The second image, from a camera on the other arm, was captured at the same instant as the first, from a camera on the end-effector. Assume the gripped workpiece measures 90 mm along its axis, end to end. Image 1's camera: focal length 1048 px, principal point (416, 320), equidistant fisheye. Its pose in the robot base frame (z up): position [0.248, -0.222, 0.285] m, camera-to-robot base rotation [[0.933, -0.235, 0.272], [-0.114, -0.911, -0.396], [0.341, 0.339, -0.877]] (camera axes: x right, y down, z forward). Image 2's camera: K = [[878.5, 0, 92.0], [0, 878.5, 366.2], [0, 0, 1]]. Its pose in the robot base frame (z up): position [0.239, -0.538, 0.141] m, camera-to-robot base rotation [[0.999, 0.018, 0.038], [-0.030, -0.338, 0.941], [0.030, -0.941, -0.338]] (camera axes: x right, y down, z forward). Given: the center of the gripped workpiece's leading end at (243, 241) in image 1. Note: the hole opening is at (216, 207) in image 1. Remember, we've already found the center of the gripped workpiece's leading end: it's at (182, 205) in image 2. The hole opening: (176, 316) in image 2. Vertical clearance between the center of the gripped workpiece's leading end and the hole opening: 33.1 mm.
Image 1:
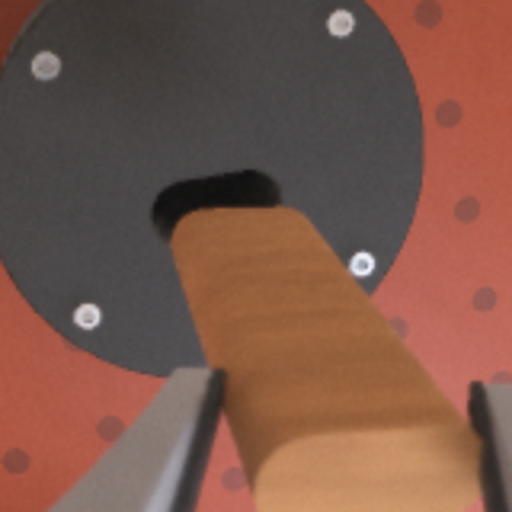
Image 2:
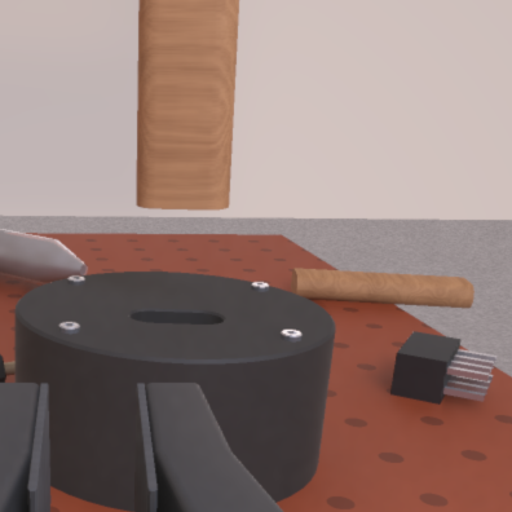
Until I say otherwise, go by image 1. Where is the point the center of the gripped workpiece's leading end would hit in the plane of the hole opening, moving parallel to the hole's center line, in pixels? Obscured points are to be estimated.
(214, 199)
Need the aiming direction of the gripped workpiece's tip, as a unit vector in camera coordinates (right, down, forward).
[-0.31, -0.36, 0.88]
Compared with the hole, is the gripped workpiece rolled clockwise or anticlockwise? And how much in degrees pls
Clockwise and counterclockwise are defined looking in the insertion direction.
8.0° clockwise
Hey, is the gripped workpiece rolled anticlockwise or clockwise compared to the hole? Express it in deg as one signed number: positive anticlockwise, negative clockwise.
-8.0
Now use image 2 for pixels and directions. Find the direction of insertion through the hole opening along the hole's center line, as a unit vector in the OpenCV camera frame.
[-0.03, 0.94, 0.34]
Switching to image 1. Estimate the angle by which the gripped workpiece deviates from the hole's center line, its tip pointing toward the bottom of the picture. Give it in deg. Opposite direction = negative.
-1.3
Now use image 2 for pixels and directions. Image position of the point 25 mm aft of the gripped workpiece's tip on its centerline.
(185, 116)
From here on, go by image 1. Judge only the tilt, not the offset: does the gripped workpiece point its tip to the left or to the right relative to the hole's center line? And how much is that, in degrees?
1.9° right
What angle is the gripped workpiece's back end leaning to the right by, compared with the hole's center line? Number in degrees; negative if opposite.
-1.9
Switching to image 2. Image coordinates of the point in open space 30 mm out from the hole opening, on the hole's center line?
(183, 217)
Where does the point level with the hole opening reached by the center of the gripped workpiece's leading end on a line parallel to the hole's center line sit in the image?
(175, 314)
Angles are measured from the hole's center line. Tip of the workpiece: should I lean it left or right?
Left.
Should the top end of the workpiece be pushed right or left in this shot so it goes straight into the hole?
Right.
